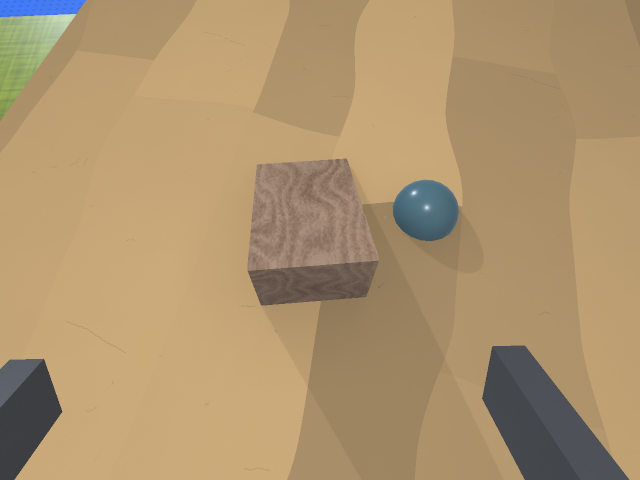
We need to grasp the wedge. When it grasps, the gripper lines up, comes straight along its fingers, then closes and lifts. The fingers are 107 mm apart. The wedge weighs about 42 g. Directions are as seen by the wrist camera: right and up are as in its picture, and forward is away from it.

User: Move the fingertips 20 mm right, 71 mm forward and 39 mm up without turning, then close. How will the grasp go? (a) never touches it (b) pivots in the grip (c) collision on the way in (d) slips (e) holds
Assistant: e

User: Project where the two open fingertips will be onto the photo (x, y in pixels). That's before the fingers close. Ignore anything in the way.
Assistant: [211, 232] and [463, 226]

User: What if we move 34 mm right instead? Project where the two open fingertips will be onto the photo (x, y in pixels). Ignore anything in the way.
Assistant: [195, 383] and [621, 370]

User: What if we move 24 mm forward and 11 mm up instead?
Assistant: [106, 318] and [454, 309]

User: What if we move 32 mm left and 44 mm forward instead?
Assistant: [45, 339] and [347, 331]
